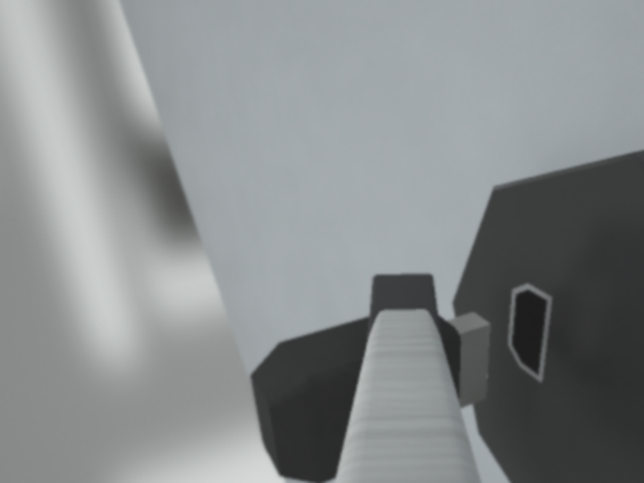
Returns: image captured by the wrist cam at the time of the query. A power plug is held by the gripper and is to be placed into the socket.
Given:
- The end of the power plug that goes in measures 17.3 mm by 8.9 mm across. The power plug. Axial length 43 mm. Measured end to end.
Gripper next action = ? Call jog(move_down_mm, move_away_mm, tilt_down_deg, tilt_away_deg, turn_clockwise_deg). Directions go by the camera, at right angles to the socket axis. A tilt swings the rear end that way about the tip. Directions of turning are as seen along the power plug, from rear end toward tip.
jog(-0.7, -3.3, 0, 0, 0)
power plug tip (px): (475, 351)
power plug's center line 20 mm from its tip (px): (386, 382)
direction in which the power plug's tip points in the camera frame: [0.86, -0.25, 0.44]
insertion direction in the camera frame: [0.86, -0.25, 0.44]
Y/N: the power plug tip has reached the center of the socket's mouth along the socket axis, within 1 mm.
no
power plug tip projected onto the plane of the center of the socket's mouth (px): (520, 335)
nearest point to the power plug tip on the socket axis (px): (482, 345)
